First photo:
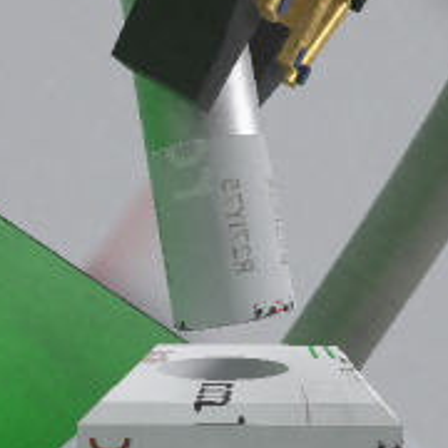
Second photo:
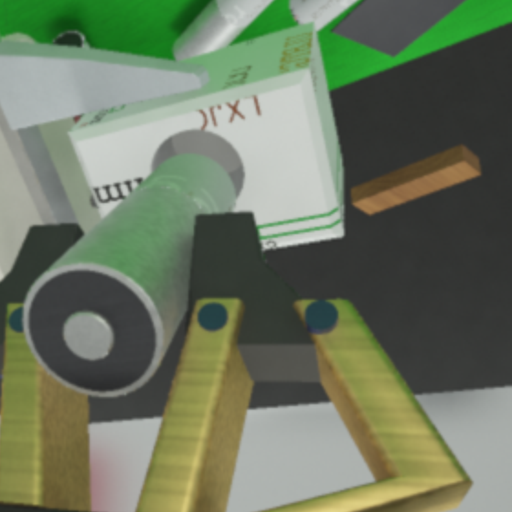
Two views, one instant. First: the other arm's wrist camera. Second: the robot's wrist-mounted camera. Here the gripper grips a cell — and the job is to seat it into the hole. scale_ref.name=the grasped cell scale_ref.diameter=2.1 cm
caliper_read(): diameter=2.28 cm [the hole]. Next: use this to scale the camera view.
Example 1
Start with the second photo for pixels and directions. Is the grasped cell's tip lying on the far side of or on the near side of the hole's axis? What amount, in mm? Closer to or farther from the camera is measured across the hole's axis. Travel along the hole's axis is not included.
2.1 mm to the far side
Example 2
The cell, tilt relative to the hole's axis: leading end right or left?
Right
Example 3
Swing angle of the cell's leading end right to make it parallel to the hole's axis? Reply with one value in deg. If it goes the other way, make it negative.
-5
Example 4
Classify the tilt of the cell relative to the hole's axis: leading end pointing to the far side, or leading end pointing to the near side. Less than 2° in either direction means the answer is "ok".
Far side
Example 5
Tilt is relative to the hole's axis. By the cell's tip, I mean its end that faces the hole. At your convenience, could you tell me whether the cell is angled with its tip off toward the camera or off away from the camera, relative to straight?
Away
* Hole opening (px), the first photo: (223, 367)
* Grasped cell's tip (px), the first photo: (235, 319)
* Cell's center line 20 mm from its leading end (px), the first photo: (215, 205)
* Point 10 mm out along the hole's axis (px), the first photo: (223, 308)
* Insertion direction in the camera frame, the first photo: [0.00, 1.00, -0.07]
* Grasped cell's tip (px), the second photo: (190, 198)
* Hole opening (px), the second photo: (196, 174)
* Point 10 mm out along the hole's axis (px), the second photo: (189, 192)
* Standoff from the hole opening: 8.2 mm
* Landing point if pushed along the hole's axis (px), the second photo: (196, 183)
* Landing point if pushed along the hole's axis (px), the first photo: (235, 368)
